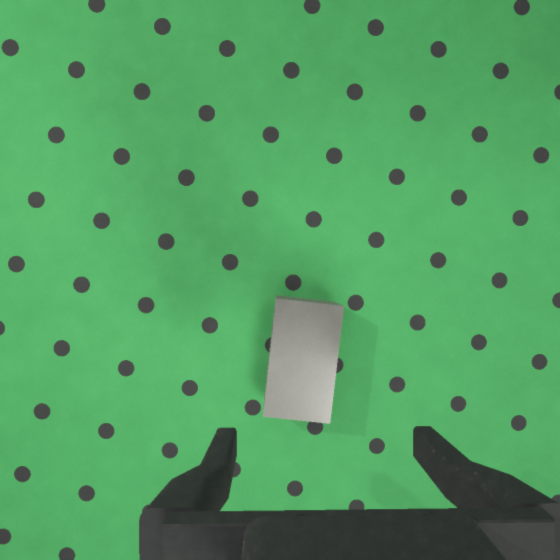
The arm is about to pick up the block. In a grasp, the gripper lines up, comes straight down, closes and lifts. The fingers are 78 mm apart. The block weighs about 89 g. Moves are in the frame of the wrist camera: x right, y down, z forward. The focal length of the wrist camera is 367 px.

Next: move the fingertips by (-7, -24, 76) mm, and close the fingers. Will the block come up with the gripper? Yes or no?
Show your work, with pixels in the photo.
Open fingertips: (239, 354) and (359, 353)
Their height above the table: 22 mm
Way in: clear.
The fingers overlap it by 10 mm from their tips.
Width at the pads: 42 mm
Once gripped, the pads press on it about 5° from head-on.
Weight: about 89 g
Center of mass: (301, 355), 2 mm horizontally from the middle of where it's gripped
The pads can hold that.
Answer: Yes
